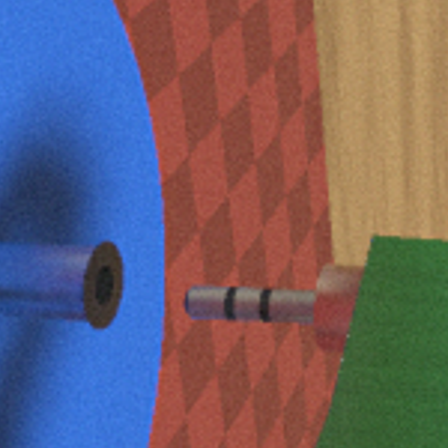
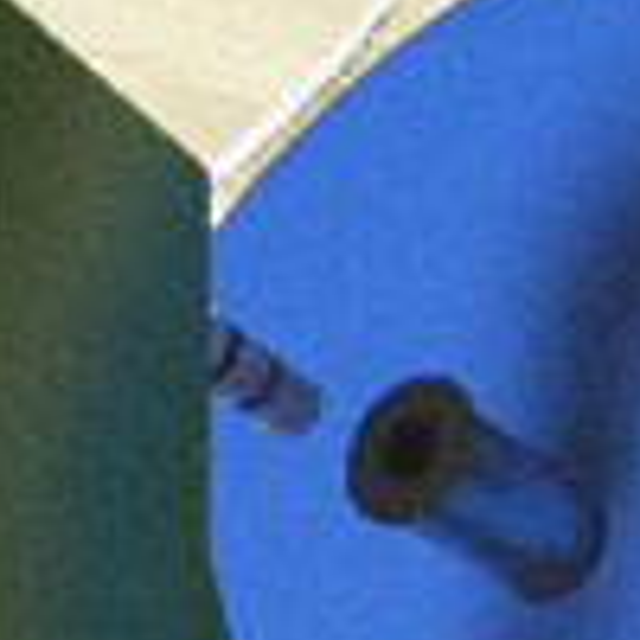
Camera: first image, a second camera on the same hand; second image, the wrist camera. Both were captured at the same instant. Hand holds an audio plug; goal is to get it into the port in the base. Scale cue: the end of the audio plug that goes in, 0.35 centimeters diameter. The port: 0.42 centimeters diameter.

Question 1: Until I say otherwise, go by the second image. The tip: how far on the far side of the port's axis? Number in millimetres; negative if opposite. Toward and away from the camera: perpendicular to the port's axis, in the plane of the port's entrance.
-1

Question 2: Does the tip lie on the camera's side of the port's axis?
yes

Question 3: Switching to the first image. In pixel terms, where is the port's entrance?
[103, 285]

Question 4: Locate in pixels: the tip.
[188, 301]

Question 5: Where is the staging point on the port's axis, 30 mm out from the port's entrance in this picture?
[393, 306]

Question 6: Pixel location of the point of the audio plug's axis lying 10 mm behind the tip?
[286, 305]

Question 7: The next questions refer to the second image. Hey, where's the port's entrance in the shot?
[410, 449]

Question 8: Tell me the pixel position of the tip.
[303, 414]

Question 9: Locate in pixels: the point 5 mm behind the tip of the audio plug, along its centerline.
[247, 375]

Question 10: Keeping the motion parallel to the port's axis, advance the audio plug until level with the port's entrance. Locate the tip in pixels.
[402, 477]

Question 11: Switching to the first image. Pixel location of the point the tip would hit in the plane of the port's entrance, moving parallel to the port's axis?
[96, 295]
